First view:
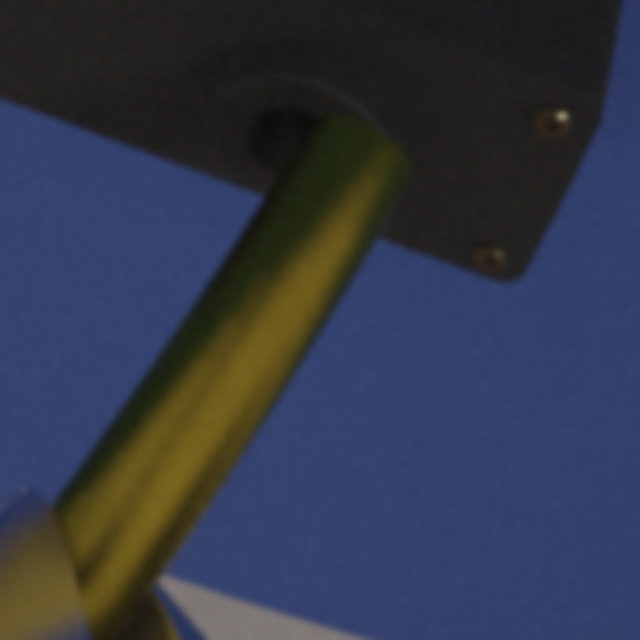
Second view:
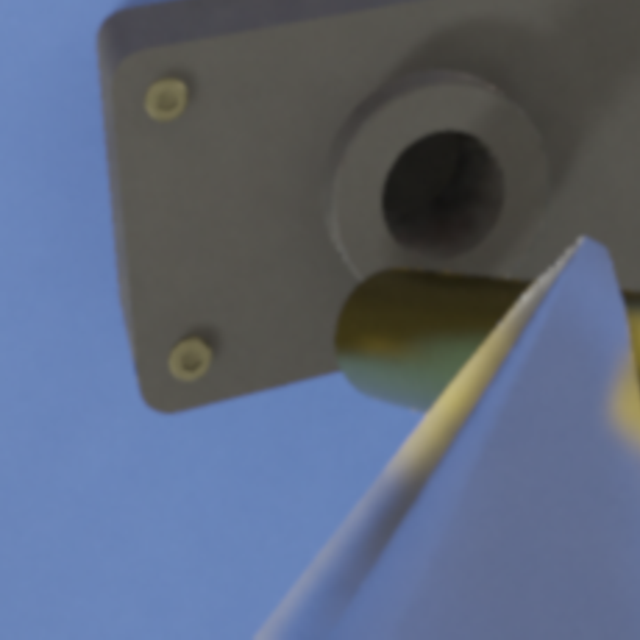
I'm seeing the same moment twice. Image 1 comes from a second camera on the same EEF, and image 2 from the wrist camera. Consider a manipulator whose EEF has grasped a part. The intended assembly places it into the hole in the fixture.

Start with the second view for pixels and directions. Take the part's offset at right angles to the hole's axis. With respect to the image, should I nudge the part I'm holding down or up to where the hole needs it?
up

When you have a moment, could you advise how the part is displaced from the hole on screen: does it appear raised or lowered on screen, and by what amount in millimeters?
Lowered, 11.8 mm

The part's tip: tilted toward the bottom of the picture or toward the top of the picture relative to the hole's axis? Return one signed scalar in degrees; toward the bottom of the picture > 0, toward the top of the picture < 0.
12.7

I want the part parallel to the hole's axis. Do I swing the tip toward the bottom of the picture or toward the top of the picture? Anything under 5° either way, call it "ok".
up

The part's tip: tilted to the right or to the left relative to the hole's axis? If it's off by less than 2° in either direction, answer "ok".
left
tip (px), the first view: (361, 153)
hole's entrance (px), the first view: (299, 149)
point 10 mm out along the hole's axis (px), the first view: (270, 210)
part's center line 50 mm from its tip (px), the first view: (103, 545)
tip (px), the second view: (394, 333)
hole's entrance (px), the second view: (444, 194)
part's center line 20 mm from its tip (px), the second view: (466, 347)
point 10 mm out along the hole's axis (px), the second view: (467, 218)
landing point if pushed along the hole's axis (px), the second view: (381, 314)
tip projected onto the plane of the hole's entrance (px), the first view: (378, 112)

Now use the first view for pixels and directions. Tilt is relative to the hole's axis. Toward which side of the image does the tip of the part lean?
Right

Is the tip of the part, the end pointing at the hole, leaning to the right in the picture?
Yes
